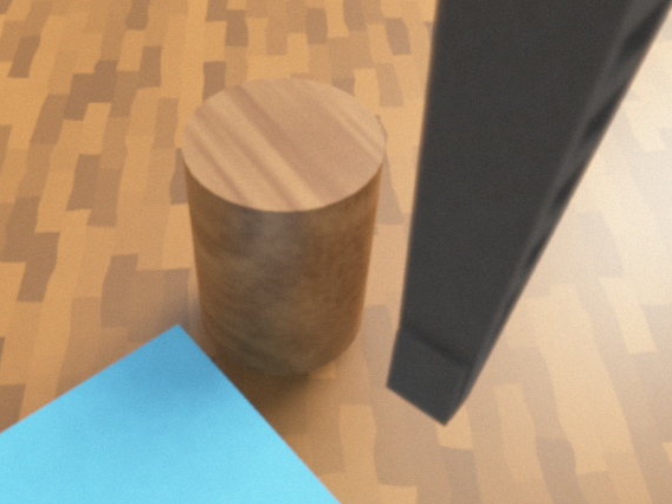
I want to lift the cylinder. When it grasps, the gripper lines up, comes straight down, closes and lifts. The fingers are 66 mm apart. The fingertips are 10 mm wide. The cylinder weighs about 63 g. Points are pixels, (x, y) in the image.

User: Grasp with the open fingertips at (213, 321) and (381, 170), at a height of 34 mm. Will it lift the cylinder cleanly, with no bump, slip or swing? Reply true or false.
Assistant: true
